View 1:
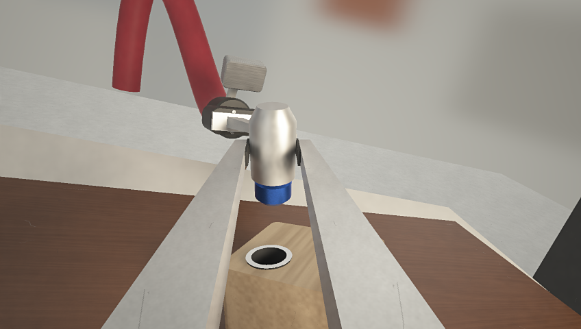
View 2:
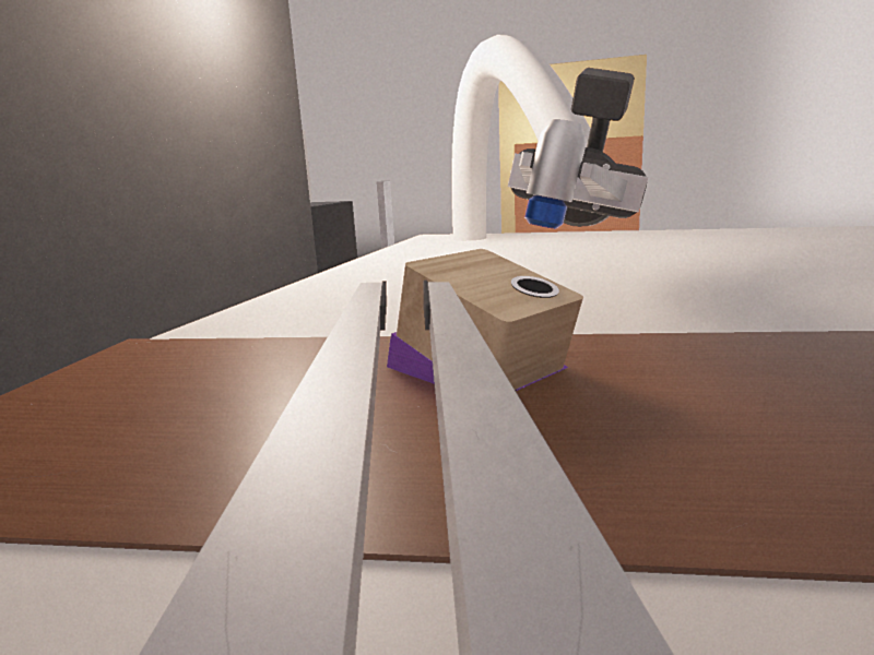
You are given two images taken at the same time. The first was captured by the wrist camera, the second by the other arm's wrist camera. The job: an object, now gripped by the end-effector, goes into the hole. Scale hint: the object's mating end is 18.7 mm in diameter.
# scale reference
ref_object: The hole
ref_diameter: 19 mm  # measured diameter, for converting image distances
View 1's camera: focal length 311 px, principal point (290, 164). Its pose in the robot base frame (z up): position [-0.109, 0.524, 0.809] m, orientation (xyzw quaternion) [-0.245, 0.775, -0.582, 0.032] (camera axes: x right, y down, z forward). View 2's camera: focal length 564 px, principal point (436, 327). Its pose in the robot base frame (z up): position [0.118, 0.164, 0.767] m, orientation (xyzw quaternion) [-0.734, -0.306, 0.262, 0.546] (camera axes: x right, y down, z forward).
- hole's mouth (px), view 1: (268, 255)
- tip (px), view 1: (273, 199)
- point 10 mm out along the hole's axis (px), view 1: (268, 238)
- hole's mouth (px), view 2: (535, 285)
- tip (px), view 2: (542, 226)
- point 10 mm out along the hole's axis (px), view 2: (539, 267)
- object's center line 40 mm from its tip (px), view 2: (562, 141)
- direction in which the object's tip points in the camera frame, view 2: [-0.19, 0.95, 0.24]
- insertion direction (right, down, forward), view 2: [-0.14, 0.88, 0.46]
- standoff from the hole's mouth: 31 mm
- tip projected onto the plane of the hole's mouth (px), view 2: (528, 284)
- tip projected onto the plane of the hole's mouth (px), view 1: (275, 254)
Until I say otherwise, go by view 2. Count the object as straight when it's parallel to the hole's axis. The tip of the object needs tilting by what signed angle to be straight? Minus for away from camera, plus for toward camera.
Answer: -14°
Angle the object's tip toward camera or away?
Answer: away
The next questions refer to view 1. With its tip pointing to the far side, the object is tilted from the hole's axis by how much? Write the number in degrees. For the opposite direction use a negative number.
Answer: +14
